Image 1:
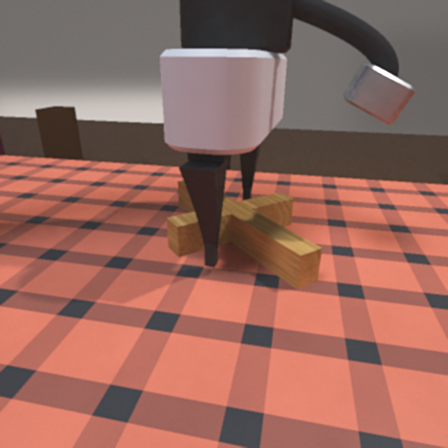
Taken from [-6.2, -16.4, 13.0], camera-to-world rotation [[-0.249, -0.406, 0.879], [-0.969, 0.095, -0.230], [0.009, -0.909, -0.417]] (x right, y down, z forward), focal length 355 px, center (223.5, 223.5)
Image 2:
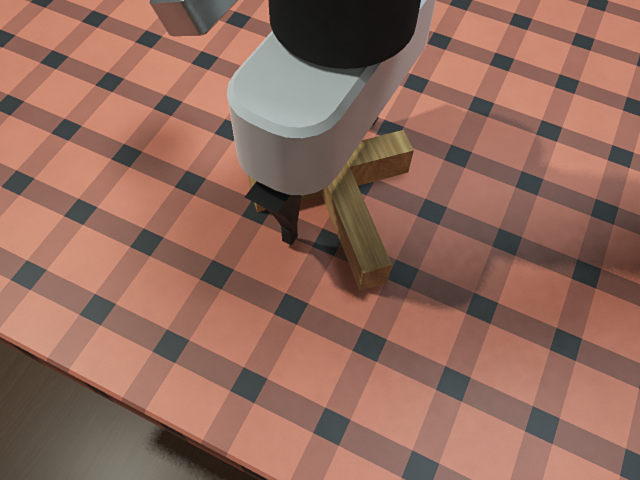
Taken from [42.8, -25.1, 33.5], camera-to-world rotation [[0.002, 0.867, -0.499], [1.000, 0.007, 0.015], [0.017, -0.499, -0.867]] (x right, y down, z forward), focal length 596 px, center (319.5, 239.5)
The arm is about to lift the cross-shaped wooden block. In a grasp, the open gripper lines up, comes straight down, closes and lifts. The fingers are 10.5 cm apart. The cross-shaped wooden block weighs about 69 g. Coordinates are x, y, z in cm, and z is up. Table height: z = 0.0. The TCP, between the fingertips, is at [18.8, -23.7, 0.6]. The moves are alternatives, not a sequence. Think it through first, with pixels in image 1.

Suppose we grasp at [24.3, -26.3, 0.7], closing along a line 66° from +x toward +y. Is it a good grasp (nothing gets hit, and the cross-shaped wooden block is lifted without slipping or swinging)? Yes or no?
Open fingertips: [189, 197] and [298, 205]
Their height above the table: 0.7 cm
Way in: a finger hits the cross-shaped wooden block at [189, 180].
Answer: No

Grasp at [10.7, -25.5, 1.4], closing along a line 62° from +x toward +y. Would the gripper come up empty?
Open fingertips: [214, 259] and [389, 282]
Their height above the table: 1.4 cm
Way in: clear.
The fingers overlap it by 1.1 cm from their tips.
They only catch its edge, so the first finger pushes it aside.
Answer: Yes.
